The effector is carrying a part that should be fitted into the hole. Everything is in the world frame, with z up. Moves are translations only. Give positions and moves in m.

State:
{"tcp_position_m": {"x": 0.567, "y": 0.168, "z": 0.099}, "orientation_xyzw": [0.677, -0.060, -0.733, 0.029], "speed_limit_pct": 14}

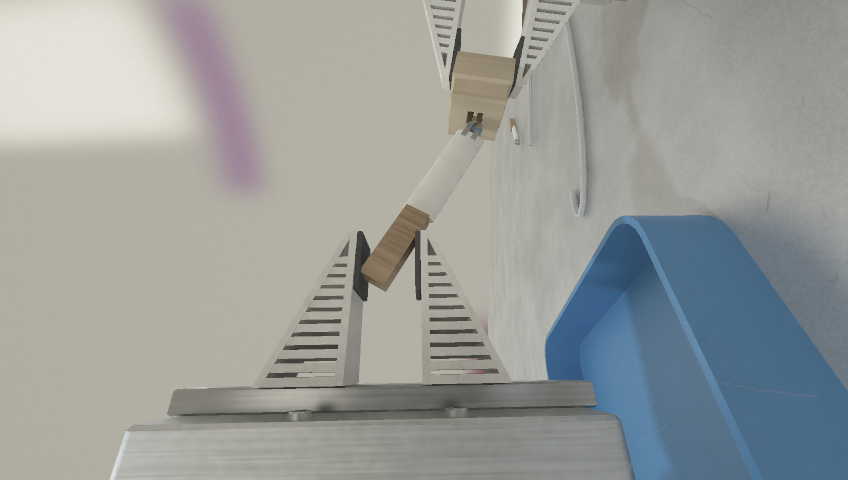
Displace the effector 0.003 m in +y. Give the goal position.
{"x": 0.567, "y": 0.171, "z": 0.099}
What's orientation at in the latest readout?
[0.677, -0.060, -0.733, 0.029]
